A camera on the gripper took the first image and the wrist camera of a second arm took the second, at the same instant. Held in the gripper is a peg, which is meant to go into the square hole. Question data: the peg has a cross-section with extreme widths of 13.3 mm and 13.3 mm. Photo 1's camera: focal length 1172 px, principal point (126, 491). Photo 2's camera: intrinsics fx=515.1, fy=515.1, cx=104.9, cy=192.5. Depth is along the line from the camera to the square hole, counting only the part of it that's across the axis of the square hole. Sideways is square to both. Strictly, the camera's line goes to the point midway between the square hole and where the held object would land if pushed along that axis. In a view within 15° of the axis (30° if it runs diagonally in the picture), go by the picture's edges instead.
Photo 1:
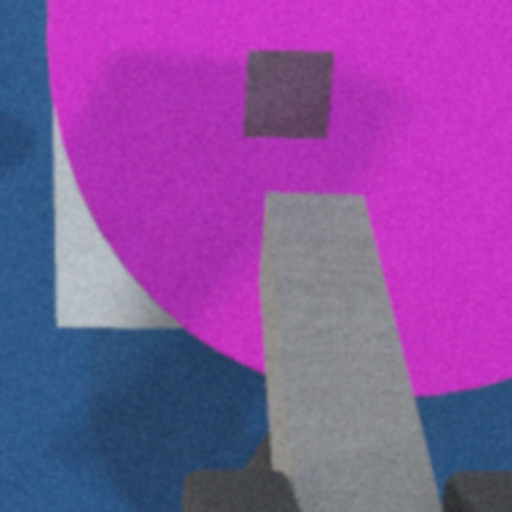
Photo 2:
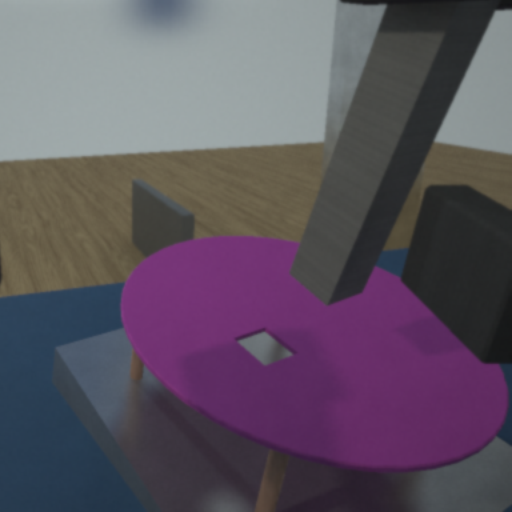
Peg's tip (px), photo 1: (309, 237)
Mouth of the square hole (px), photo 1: (288, 96)
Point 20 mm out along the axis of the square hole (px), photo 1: (303, 122)
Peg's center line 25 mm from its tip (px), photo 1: (323, 325)
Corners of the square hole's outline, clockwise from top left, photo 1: (247, 50), (336, 51), (327, 141), (242, 140)
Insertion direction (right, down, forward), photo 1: [0.01, -0.48, 0.88]
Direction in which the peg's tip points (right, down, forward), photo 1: [0.06, -0.61, 0.79]
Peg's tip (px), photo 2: (324, 283)
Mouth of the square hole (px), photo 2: (265, 345)
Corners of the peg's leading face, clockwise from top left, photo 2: (288, 274), (323, 263), (362, 293), (326, 306)
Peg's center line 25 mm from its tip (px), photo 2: (357, 205)
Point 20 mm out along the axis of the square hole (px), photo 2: (277, 290)
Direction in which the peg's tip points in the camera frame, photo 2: [-0.09, 0.85, 0.52]
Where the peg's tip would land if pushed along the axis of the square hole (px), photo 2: (301, 373)
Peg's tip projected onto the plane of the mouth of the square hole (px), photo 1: (286, 184)

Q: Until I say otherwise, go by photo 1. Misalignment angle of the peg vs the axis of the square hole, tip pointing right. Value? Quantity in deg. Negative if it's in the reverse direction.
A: 3

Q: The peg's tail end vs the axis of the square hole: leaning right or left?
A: Left

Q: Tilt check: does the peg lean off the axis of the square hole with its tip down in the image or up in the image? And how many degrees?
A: 9 deg up

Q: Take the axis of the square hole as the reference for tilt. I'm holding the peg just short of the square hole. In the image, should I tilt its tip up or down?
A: Down

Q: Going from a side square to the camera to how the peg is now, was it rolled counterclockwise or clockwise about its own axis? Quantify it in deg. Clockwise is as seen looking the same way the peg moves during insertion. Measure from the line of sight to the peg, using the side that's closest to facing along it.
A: 14 deg clockwise

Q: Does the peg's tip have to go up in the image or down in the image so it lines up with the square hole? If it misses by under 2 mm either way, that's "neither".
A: Up

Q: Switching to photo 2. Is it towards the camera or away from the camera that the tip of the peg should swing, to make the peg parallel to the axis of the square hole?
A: Towards

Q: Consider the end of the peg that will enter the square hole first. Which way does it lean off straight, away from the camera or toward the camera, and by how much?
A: Away from the camera, 8°
